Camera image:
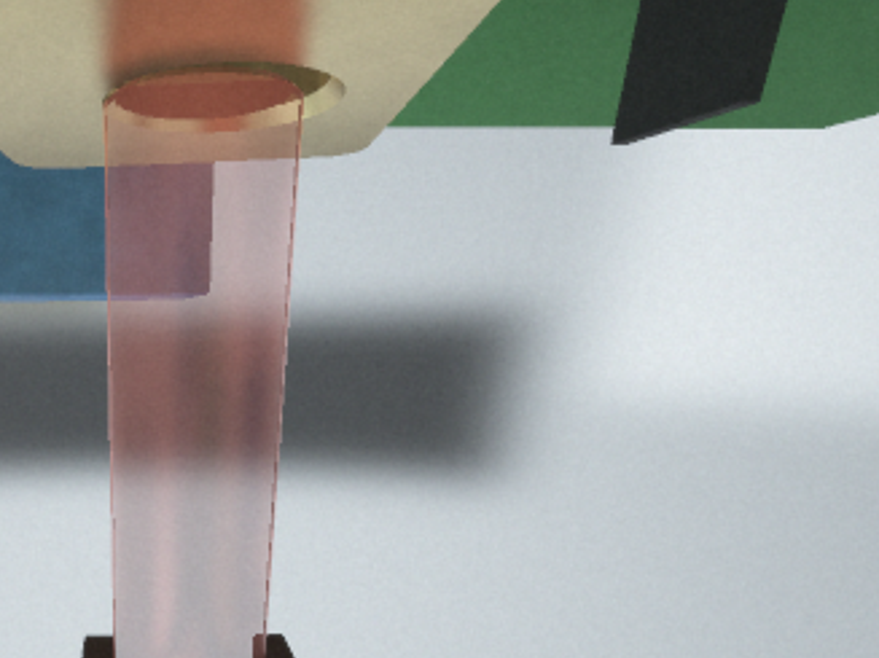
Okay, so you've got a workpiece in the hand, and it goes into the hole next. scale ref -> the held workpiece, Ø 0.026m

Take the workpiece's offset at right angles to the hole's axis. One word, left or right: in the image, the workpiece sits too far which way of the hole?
left
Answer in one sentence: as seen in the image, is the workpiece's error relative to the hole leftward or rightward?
Its error is leftward.
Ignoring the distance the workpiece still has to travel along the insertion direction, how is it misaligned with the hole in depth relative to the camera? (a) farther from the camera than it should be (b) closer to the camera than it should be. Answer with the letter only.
b
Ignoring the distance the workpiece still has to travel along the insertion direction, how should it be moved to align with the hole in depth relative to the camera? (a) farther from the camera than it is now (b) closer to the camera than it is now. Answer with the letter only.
a
